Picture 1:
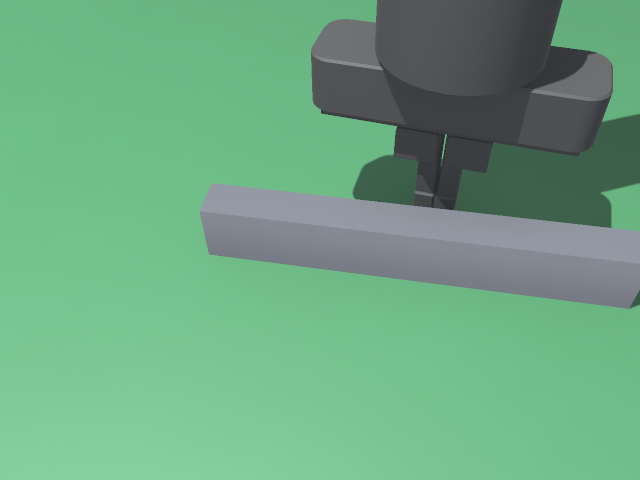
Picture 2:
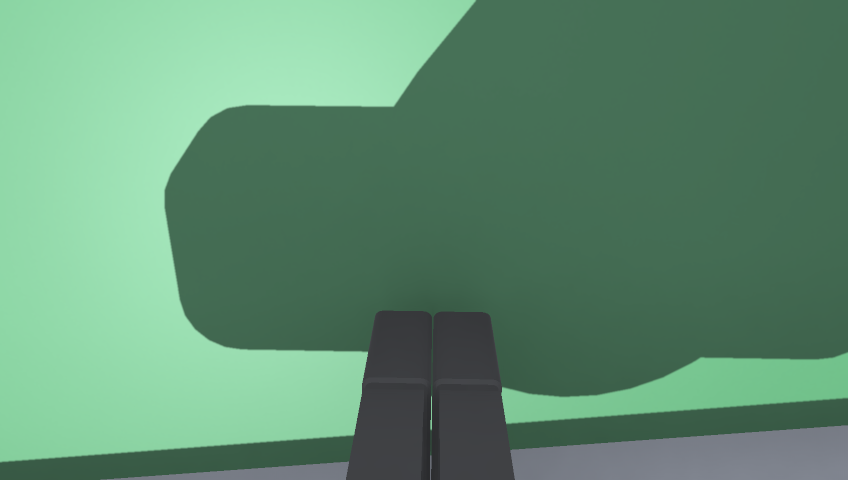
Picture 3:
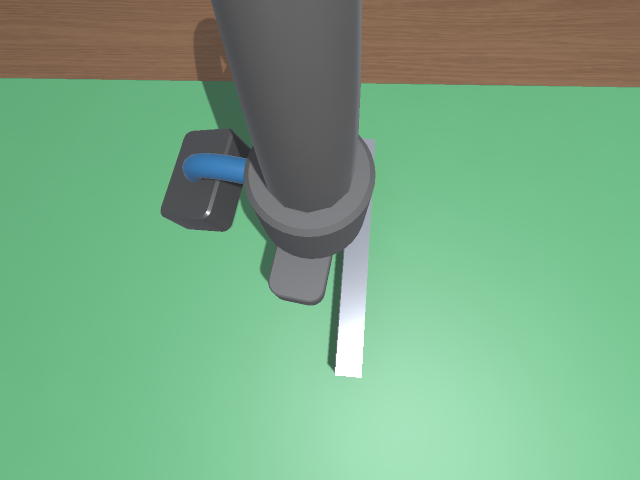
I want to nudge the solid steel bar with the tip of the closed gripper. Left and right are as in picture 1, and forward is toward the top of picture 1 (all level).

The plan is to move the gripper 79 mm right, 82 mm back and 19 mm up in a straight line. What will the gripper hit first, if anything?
The solid steel bar
